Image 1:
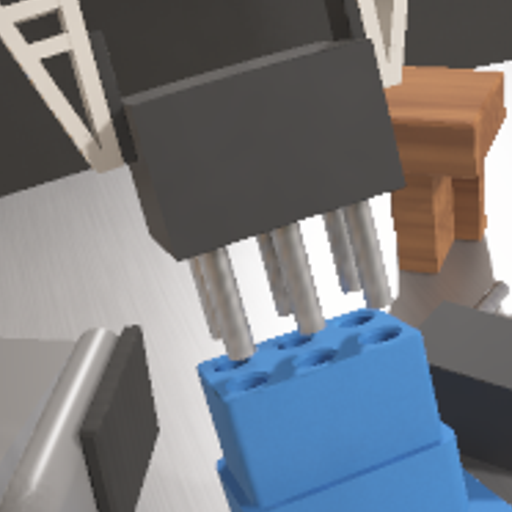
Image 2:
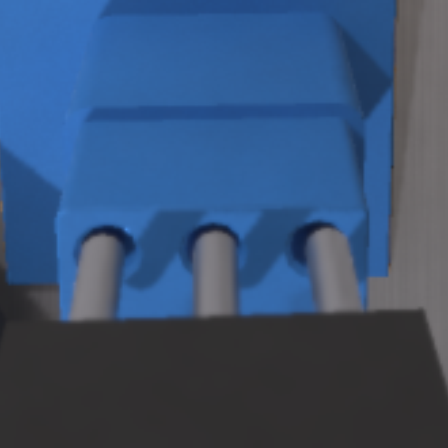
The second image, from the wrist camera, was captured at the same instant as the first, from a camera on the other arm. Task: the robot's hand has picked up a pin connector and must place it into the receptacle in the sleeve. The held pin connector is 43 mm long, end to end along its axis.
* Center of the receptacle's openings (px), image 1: [304, 348]
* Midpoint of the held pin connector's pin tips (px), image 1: [300, 319]
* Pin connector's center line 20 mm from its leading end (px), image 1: [269, 205]
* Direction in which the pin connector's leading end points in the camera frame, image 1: [0.22, 0.89, 0.40]
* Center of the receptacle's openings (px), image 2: [214, 297]
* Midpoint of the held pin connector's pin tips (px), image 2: [216, 300]
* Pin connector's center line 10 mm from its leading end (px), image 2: [217, 365]
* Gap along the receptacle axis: 7 mm
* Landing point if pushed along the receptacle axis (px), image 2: [216, 262]
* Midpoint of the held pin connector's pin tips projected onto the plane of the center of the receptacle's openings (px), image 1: [310, 356]
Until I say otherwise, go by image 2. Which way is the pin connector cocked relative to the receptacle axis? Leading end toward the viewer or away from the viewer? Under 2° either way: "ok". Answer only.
ok
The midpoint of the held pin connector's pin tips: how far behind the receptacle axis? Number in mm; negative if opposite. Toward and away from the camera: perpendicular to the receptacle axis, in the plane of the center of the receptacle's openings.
-5
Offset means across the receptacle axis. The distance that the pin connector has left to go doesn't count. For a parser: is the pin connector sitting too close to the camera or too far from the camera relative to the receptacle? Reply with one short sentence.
It is too close to the camera.
